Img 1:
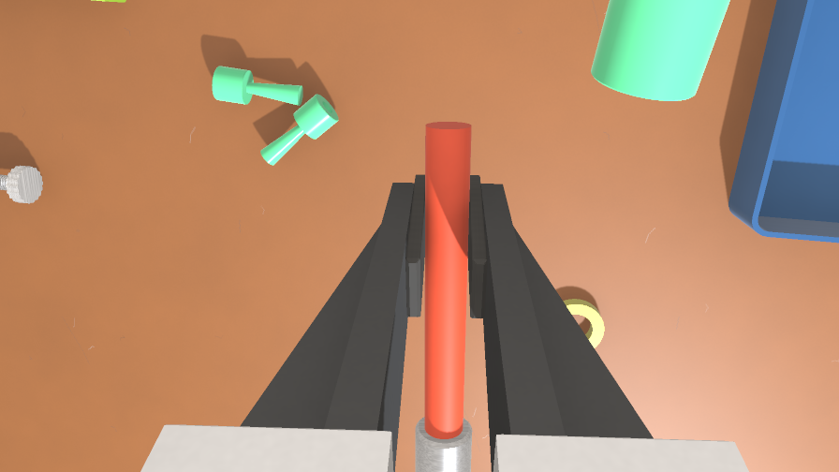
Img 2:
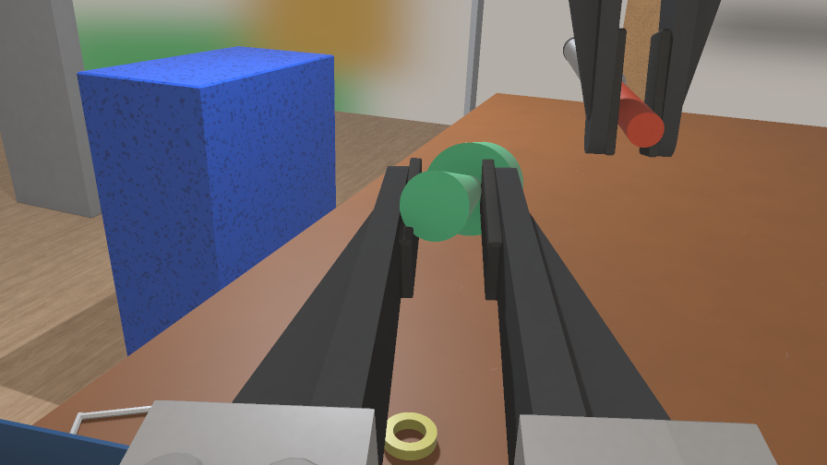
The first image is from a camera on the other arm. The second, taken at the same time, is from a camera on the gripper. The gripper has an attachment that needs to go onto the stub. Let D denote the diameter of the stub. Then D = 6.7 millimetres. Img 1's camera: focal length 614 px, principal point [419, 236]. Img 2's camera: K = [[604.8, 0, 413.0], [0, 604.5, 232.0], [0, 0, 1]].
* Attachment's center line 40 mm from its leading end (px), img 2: [434, 206]
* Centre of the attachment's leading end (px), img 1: [642, 82]
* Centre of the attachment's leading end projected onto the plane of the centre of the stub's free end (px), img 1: [638, 115]
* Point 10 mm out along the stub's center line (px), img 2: [656, 143]
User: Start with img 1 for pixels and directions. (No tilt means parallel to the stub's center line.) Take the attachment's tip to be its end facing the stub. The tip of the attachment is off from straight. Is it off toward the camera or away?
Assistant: away
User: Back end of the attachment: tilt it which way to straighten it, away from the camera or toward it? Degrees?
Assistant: Away from the camera, 12°
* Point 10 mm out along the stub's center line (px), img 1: [449, 53]
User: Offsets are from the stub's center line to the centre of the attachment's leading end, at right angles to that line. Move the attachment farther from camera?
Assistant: No
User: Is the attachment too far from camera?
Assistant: Yes
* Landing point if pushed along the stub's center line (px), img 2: [483, 175]
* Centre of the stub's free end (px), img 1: [448, 125]
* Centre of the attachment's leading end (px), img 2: [481, 183]
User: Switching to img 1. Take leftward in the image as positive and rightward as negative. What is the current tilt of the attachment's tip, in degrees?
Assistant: 9°
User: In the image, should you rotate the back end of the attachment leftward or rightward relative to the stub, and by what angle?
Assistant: Leftward, 9°
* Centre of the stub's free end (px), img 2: [645, 130]
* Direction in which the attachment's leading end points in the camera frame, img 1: [-0.11, 0.83, 0.55]
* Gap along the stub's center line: 5.2 mm
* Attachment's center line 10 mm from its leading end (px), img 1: [662, 16]
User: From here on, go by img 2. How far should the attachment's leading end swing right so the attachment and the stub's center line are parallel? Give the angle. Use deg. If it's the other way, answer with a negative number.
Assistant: -2
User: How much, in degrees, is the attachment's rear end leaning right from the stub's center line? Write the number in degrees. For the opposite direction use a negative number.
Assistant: -2
